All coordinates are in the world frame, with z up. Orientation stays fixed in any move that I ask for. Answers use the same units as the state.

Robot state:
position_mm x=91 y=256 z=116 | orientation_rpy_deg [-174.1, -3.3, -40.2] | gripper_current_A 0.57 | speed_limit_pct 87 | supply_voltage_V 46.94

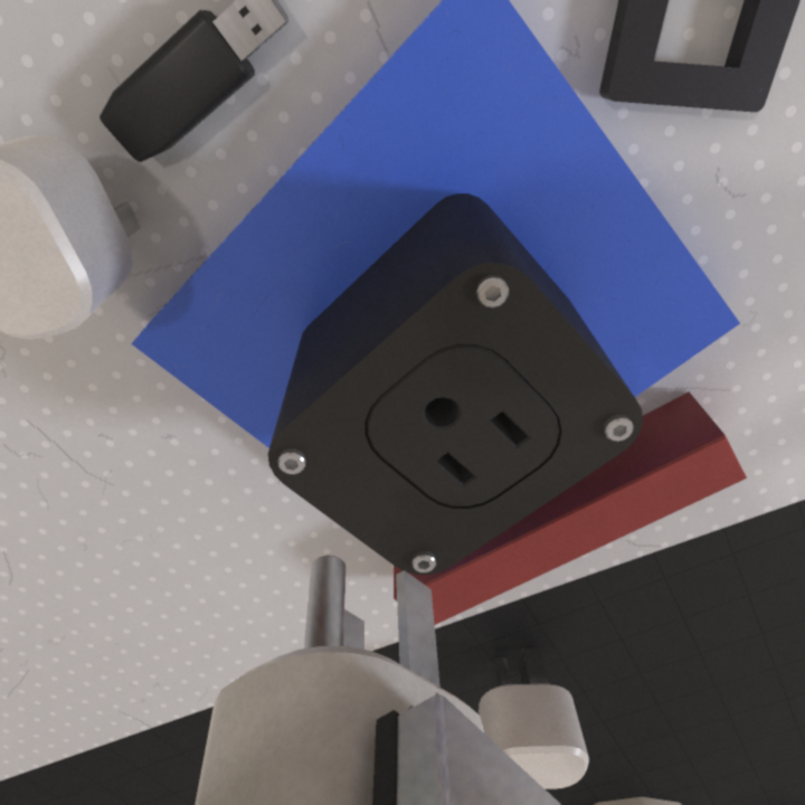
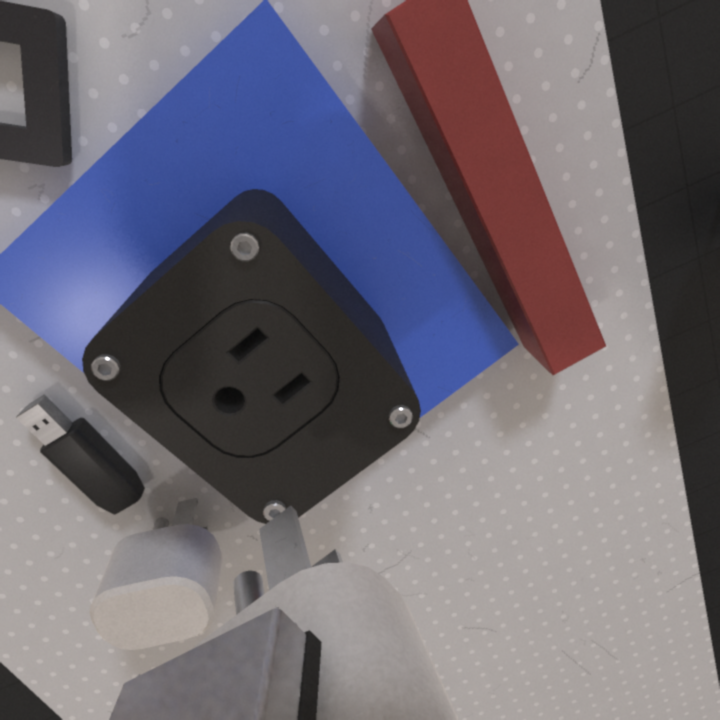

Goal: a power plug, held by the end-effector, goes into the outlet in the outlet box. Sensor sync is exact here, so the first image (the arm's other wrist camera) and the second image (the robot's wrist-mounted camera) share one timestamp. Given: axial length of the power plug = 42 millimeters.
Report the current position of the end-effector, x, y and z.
x=91 y=256 z=116
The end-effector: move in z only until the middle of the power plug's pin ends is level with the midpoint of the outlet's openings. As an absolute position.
x=91 y=256 z=87
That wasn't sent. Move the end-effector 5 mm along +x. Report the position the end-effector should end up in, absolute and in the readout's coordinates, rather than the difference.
x=96 y=256 z=116
